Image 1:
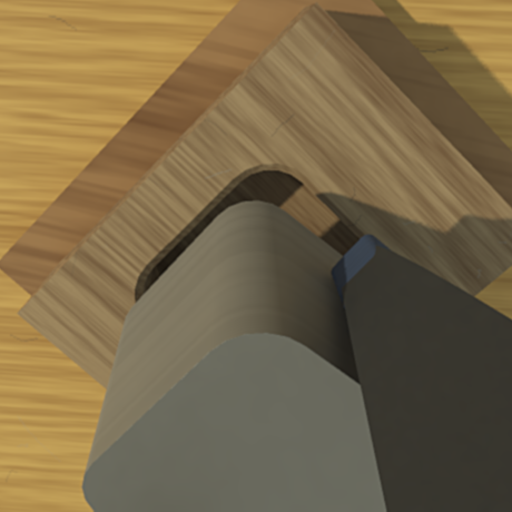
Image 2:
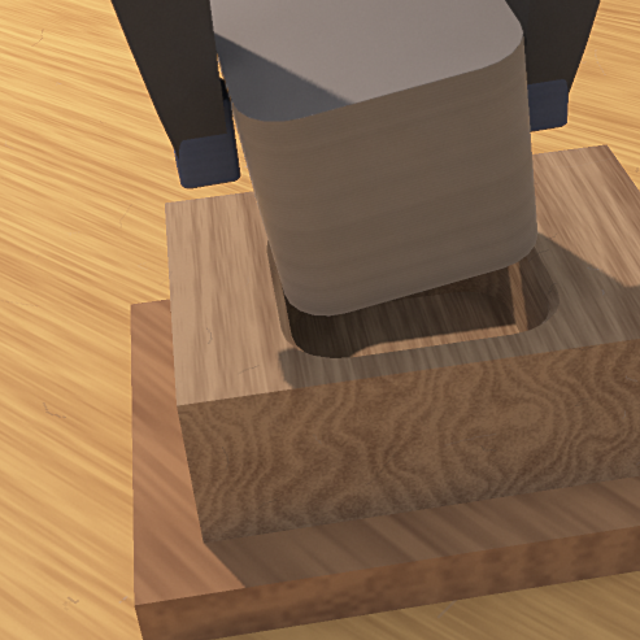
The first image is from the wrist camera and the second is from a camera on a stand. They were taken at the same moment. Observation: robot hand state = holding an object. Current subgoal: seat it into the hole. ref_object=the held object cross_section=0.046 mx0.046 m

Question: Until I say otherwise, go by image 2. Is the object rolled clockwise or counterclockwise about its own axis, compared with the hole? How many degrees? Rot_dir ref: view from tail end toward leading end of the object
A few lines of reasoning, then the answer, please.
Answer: Across its leading end, its midline runs from (270, 245) to (510, 178)
Matched to the hole, that would run from (268, 240) to (512, 183)
So it's rolled about 4° counterclockwise
Answer: Counterclockwise, 4°
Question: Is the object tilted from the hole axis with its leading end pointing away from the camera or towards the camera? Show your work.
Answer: If it were straight, the object would be seen about 60° from end-on
It's seen about 51° from end-on
Its tail end leans 60 - 51 = 9° towards the camera, so its leading end points away from the camera
Answer: Away
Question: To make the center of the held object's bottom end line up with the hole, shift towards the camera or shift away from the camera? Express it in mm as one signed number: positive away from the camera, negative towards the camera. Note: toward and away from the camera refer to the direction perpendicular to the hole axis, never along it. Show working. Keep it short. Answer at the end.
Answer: Image 2: leading end at (390, 211), hole at (406, 269)
Image 1: leading end at (260, 324), hole at (270, 298)
Let g be the gap along the axis, d the offset away from image 2's camera, and s the offset to the right in image 2
s ≈ -2.3 mm
In image 2 it looks 10.7 mm out along the axis: 0.85 g + 0.53 d = 10.7
In image 1 it looks 5.4 mm out along the axis: 0.4 g - 0.77 d - 0.5 s = 5.4
Solving: g = 12.1 mm, d = 0.8 mm
Answer: -0.8
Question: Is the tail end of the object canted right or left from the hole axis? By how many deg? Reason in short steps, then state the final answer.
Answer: Leading end at (390, 211)
30 mm back along its center line: (365, 72)
If it were straight, that would be at (381, 57)
The difference has a component of 16.5 px left
At about 5.95 px/mm, that's 16.5 / 5.95 = 2.8 mm
Its tail end leans asin(2.8 / 30) = 5° that way, so its leading end points right
Answer: Left, 5°
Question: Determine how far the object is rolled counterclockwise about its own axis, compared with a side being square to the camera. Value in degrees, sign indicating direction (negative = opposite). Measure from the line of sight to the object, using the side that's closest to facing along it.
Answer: 8
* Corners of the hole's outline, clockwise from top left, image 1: (124, 297), (271, 153), (419, 298), (269, 425)
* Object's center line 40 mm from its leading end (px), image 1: (268, 483)
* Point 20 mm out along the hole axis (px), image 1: (272, 339)
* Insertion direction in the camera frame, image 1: [0.05, -0.28, 0.96]
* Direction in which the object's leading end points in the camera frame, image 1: [0.02, -0.45, 0.89]
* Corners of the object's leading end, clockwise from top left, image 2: (248, 174), (473, 111), (552, 254), (294, 327)
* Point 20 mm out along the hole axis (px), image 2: (401, 175)
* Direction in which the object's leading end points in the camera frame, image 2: [0.16, 0.68, 0.71]
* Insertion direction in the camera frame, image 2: [0.07, 0.80, 0.60]
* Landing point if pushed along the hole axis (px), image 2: (393, 267)
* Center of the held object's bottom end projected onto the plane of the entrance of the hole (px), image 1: (259, 300)
